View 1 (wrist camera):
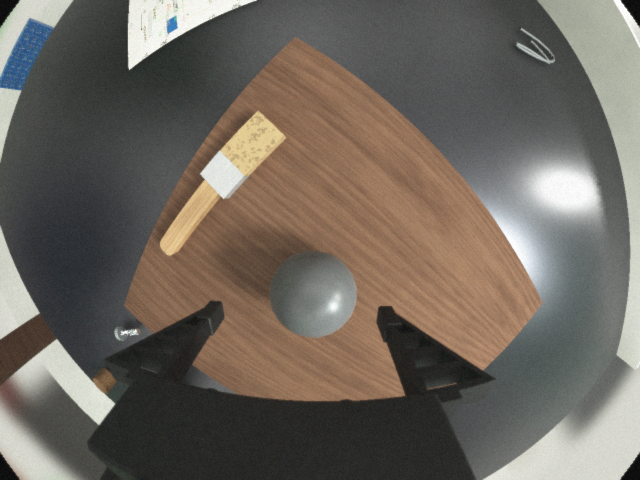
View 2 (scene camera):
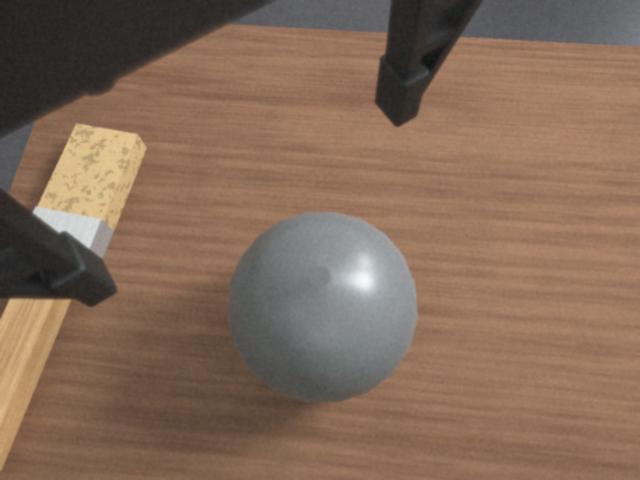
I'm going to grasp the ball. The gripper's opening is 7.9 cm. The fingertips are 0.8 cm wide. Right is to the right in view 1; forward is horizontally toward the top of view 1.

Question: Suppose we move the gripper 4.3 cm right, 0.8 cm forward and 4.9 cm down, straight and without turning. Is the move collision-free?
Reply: No
